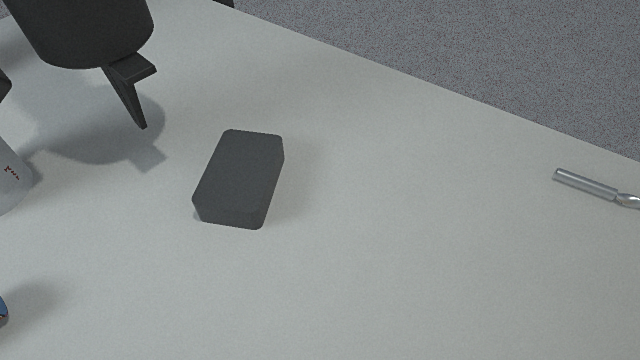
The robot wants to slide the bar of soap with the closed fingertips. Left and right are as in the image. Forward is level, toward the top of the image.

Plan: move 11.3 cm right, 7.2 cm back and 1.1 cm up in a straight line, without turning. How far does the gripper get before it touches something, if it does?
All the way
